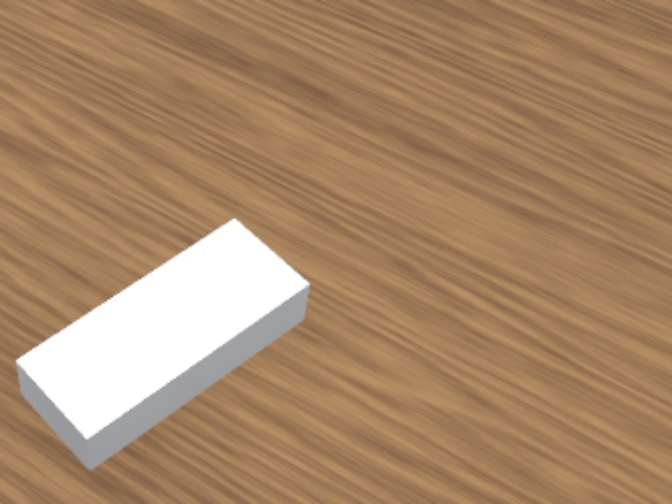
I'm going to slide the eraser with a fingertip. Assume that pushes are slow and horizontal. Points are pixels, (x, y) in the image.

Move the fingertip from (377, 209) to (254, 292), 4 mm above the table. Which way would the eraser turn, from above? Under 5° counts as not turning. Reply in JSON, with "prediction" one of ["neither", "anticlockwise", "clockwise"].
{"prediction": "neither"}
